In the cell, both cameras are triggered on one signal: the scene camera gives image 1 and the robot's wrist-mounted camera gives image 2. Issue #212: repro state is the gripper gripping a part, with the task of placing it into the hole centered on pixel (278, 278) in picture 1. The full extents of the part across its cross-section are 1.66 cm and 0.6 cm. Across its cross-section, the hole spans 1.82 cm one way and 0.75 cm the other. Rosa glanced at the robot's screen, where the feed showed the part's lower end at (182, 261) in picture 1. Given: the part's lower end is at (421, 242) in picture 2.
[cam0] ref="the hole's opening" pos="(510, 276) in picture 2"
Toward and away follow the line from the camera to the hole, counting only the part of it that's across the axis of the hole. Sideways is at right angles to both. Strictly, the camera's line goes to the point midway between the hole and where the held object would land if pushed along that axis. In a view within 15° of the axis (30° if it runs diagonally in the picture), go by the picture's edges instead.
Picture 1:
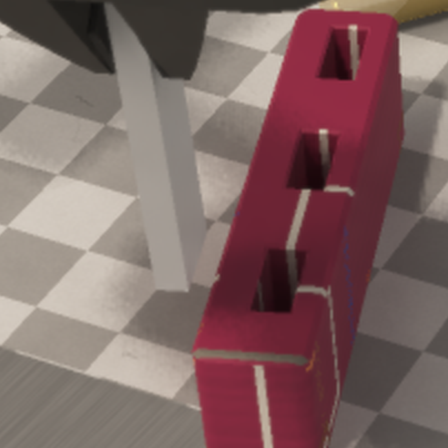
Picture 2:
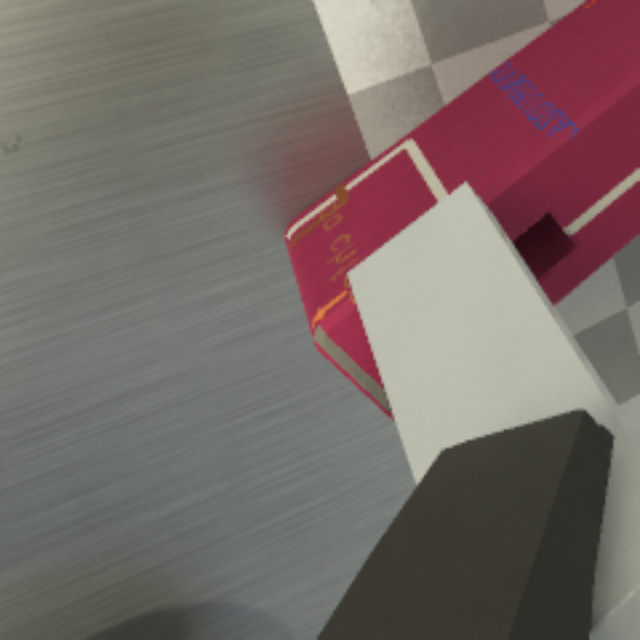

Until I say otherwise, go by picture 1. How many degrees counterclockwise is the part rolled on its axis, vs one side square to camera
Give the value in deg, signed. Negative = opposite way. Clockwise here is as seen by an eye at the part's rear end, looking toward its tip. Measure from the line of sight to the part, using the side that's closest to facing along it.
-18
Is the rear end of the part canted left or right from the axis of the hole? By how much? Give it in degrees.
left, 1°
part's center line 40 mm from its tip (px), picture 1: (151, 84)
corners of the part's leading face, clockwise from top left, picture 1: (175, 231), (207, 233), (188, 292), (156, 290)
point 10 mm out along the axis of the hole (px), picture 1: (274, 236)
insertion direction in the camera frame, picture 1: [-0.04, 0.72, 0.69]
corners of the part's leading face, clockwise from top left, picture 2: (346, 272), (465, 181), (492, 213), (377, 304)
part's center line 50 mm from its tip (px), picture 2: (556, 519)
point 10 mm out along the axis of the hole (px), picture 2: (534, 313)
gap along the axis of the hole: 6.6 mm
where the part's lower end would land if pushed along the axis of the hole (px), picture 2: (409, 219)
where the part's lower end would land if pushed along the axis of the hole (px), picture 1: (186, 288)
